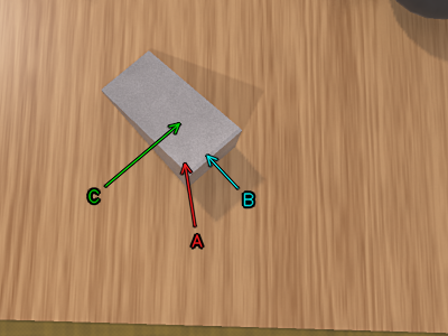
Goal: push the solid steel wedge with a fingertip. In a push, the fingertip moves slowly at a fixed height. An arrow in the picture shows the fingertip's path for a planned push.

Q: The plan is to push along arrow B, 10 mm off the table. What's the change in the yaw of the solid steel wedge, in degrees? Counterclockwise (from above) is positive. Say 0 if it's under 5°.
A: 0
